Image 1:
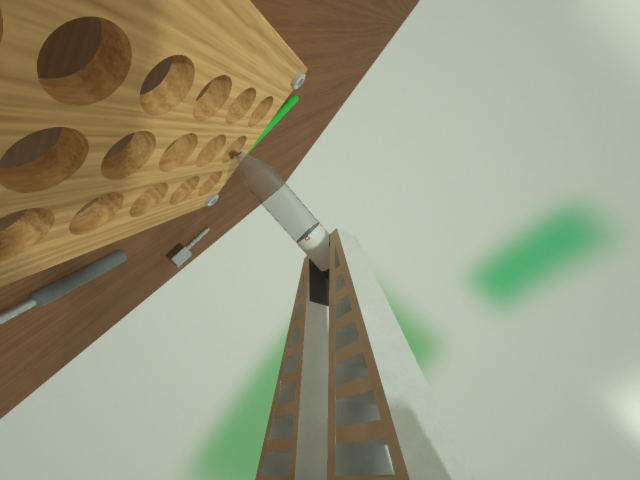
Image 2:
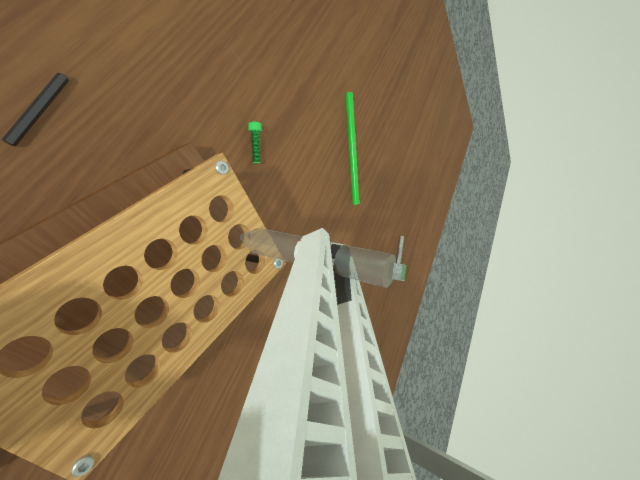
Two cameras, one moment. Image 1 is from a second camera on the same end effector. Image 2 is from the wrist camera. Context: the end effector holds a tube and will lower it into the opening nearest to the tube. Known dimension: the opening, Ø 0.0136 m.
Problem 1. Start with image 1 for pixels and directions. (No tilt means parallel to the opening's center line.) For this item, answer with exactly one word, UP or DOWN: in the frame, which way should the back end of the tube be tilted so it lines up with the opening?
UP

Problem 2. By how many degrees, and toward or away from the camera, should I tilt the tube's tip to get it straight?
5 degrees, away from the camera.

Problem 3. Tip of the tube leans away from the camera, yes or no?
No

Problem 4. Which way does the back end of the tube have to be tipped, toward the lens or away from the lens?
Toward the lens
